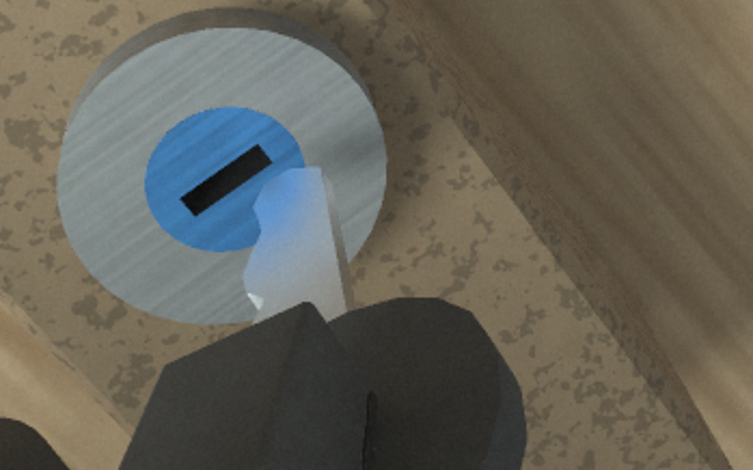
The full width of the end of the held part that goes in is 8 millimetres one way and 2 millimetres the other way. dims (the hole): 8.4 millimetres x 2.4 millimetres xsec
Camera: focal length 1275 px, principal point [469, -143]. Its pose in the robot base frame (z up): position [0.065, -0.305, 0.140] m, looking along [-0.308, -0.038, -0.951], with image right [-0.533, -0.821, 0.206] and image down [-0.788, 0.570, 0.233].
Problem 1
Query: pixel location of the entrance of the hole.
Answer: [226, 180]
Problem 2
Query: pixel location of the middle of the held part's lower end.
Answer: [283, 185]
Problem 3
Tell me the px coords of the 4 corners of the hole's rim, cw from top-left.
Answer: [178, 198], [257, 143], [273, 162], [195, 217]
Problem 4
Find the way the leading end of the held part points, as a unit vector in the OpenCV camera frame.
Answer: [-0.19, -0.19, 0.96]
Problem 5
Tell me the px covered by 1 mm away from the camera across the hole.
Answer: 10.3
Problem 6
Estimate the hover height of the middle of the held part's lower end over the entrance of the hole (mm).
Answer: 4.1 mm
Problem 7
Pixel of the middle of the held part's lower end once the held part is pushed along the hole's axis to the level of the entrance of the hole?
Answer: [279, 163]
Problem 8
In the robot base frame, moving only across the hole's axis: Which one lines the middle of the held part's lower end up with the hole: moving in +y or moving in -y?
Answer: +y
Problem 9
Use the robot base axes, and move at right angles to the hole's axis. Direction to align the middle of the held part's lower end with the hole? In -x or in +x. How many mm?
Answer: +x, 1.7 mm
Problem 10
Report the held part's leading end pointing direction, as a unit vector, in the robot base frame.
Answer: [-0.05, 0.01, -1.00]
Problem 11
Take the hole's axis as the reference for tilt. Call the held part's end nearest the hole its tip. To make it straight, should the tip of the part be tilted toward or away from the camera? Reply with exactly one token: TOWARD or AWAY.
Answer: TOWARD
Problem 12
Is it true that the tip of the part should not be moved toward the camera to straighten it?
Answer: No
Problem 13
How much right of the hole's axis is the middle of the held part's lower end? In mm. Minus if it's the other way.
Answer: 4.8
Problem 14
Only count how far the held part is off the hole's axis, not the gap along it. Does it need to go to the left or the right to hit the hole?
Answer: left
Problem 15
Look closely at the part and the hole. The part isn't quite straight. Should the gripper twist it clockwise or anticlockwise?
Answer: anticlockwise
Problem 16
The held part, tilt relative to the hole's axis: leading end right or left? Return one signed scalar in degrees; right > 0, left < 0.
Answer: 1
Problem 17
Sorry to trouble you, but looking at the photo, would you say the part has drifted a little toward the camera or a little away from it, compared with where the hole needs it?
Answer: toward
